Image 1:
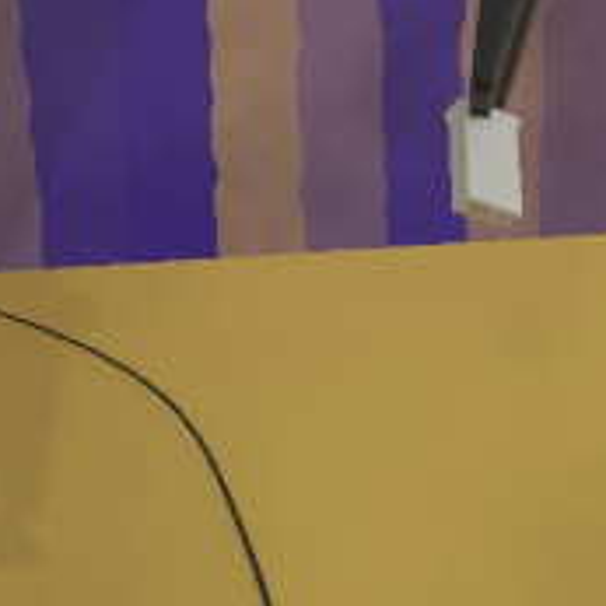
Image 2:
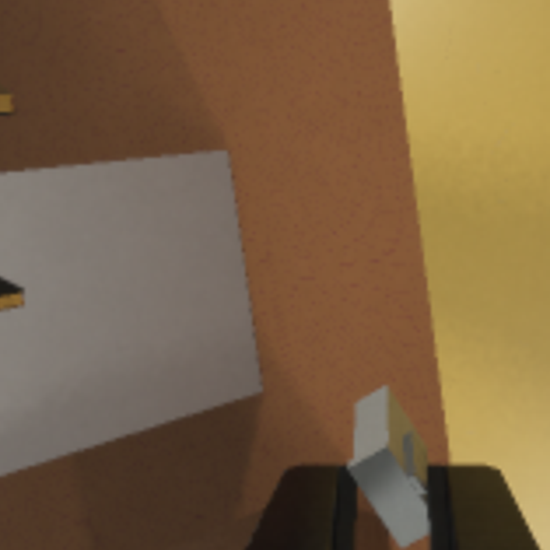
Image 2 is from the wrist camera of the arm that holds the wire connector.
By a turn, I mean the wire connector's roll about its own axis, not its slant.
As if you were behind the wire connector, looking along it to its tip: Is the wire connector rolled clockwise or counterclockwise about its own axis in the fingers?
Counterclockwise
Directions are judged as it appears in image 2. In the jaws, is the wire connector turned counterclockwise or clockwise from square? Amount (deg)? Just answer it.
Counterclockwise, 31°
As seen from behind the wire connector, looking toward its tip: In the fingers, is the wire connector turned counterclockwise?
Yes
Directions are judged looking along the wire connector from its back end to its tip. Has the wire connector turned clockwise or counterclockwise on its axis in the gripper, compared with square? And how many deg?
Counterclockwise, 31°
